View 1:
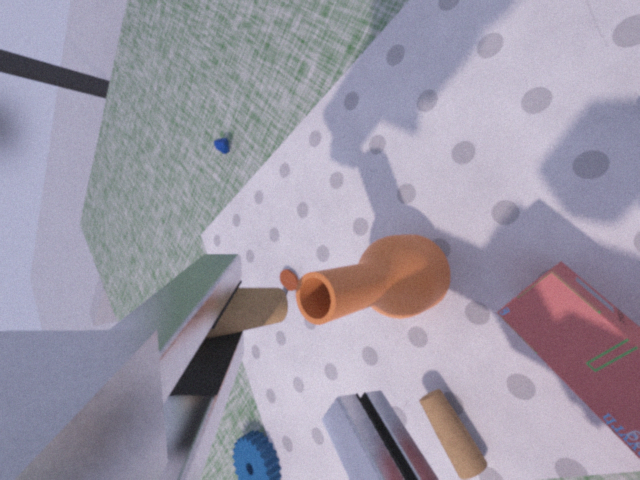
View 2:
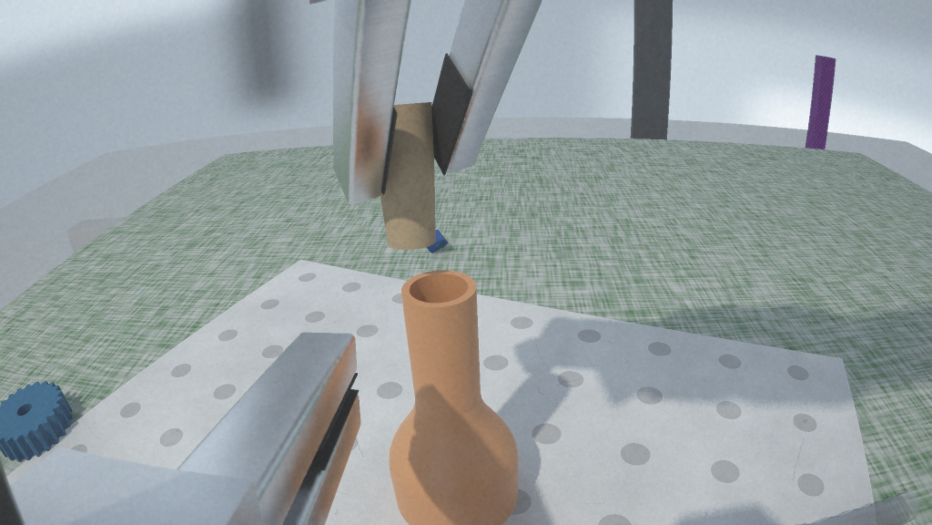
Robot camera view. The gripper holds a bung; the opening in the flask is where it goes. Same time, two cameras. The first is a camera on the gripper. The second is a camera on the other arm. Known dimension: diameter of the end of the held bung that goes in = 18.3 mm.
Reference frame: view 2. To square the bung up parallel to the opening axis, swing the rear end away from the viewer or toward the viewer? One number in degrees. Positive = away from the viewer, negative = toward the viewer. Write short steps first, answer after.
If it were straight, the bung would be seen about 66° from end-on
It's seen about 75° from end-on
Its rear end leans 75 - 66 = 9° away from the viewer, so its tip points toward the viewer
Answer: -9
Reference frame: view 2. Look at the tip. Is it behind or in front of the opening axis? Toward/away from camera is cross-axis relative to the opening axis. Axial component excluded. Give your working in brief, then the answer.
View 2: tip at (411, 243), opening at (438, 287)
View 1: tip at (277, 304), opening at (314, 298)
Let g be the gap along the axis, d the offset away from view 2's camera, and s the offset to the right in view 2
s ≈ -7.5 mm
In view 2 it looks 15.3 mm out along the axis: 0.87 g + 0.49 d + 0.01 s = 15.3
In view 1 it looks -1.4 mm across the axis (down is positive): -0.73 d - 0.68 s = -1.4
Solving: g = 12.7 mm, d = 8.9 mm
Answer: behind
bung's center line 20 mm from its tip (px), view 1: (238, 309)
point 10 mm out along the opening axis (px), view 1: (299, 302)
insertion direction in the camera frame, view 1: [0.65, -0.01, 0.76]
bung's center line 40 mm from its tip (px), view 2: (402, 120)
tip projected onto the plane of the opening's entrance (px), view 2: (415, 277)
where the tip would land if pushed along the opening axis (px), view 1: (297, 299)
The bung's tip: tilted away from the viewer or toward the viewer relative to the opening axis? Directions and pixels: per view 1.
toward
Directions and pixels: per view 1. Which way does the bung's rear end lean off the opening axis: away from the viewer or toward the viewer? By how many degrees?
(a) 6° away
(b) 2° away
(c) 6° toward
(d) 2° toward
a
